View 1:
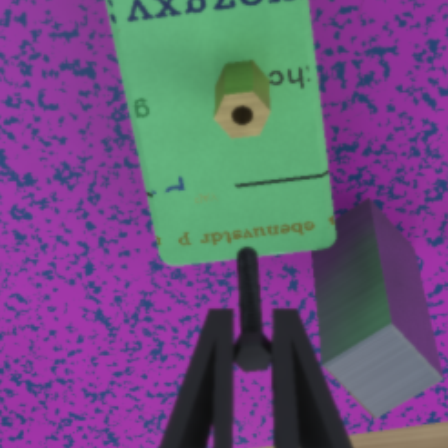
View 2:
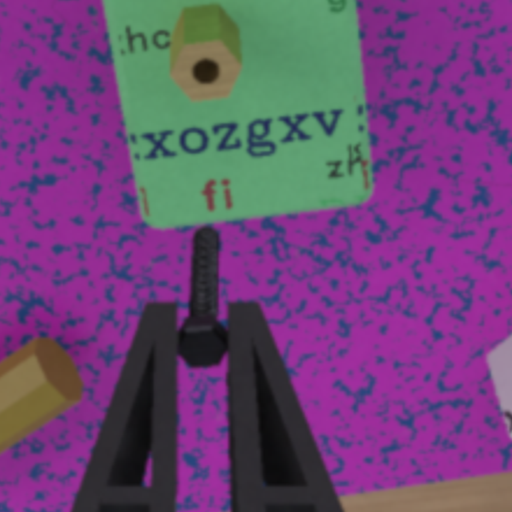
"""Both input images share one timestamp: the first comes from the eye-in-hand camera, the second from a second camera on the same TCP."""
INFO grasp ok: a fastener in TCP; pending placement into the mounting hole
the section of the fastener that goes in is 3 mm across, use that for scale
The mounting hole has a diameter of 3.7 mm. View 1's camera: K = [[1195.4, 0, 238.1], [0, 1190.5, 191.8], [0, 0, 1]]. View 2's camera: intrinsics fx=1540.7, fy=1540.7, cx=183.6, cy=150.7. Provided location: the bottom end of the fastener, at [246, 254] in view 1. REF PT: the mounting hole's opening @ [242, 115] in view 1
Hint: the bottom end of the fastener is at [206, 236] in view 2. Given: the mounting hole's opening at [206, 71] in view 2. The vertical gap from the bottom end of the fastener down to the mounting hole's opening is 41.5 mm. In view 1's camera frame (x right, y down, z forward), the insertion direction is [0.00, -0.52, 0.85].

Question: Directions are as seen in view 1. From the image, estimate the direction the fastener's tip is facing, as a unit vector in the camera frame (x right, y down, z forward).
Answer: [-0.03, -0.55, 0.83]
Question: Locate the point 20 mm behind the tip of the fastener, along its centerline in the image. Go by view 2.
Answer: [202, 339]
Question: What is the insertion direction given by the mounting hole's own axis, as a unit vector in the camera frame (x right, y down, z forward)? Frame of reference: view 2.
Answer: [0.00, -0.47, 0.88]
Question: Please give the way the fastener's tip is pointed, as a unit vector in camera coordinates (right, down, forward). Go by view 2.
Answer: [0.03, -0.44, 0.90]
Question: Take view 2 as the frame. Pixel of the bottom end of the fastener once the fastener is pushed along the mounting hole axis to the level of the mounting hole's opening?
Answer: [202, 71]
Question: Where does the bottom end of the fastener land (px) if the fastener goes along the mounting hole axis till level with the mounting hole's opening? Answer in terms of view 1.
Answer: [245, 115]
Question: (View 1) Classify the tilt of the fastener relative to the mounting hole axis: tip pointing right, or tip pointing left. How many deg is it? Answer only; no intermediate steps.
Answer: Left, 2°
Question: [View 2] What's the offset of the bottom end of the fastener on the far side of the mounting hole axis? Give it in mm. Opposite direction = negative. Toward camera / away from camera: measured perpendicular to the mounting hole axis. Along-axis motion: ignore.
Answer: 0.0
